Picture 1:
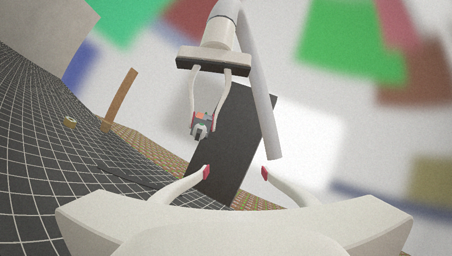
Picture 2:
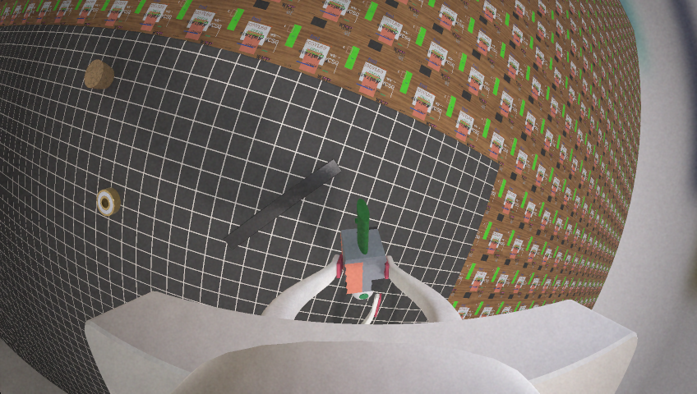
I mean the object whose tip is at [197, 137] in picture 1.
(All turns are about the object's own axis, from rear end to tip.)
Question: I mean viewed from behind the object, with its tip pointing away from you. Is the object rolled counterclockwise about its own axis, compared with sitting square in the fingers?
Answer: yes
